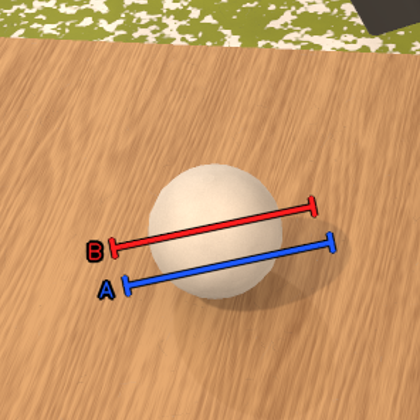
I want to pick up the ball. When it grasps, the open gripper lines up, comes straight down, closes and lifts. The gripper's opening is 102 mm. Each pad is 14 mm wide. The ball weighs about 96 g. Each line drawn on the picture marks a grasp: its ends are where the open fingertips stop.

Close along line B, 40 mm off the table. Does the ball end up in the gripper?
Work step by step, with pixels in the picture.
Open fingertips: [113, 248] and [312, 206]
Way in: clear.
The fingers overlap it by 28 mm from their tips.
Width at the pads: 65 mm
Once gripped, the pads press on it about 10° from head-on.
Weight: about 96 g
Center of mass: [215, 231], 4 mm horizontally from the middle of where it's gripped
The pads can hold that.
Answer: Yes.
